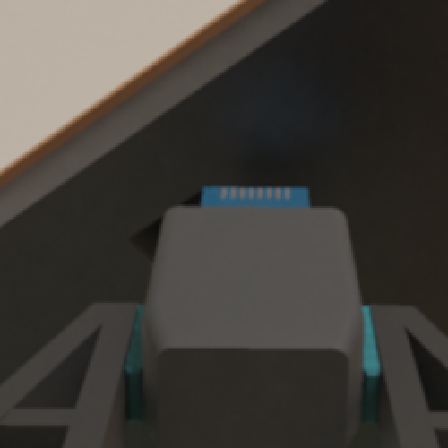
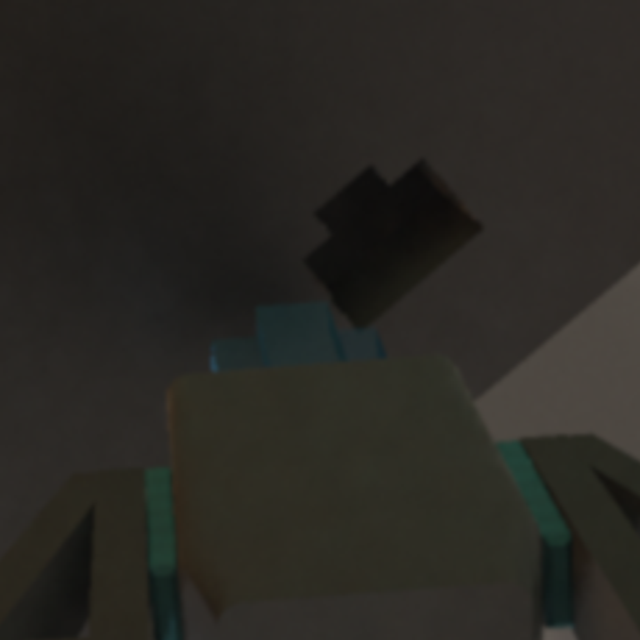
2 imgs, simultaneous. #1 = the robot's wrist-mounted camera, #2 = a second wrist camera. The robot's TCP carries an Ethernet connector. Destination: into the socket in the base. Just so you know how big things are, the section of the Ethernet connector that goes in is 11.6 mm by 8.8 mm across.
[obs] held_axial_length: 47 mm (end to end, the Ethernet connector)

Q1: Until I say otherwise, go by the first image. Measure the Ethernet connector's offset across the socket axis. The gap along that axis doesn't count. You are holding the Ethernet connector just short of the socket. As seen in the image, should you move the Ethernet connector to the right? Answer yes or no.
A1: No
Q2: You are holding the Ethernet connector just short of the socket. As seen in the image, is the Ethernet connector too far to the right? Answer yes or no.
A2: Yes
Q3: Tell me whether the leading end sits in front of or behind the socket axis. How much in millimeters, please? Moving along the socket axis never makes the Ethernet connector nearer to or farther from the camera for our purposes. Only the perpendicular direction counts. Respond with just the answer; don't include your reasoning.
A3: 8.8 mm in front
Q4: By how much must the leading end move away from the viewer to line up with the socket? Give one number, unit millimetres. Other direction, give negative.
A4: +8.8
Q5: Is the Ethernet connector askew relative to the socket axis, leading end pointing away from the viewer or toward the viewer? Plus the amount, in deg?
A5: 3 deg away
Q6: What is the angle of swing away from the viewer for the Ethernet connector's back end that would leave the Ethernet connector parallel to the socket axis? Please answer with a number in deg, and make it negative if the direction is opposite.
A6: +3
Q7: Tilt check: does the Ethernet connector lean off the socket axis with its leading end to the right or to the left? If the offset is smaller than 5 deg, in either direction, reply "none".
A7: none
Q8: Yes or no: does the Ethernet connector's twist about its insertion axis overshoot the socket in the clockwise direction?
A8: Yes
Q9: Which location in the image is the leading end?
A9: (255, 215)
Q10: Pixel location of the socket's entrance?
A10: (186, 235)
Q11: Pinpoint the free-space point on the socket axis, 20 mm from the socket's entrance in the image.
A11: (162, 303)
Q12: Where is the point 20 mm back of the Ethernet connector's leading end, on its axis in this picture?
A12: (254, 279)
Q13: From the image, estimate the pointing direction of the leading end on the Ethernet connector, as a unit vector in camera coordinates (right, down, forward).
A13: [-0.01, -0.40, 0.92]
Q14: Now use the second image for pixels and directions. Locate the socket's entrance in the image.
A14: (391, 245)
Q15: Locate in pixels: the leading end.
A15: (295, 376)
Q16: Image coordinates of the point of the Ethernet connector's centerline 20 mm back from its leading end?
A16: (323, 480)
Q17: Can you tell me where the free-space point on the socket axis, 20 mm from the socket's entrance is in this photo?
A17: (453, 310)
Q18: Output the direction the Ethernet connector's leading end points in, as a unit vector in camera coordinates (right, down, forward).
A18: [0.00, -0.26, 0.97]
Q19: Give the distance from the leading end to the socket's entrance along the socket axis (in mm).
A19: 9.5
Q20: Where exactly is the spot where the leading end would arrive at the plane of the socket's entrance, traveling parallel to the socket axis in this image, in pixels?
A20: (276, 342)
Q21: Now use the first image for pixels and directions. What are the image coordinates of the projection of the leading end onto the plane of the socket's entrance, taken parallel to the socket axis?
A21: (261, 187)
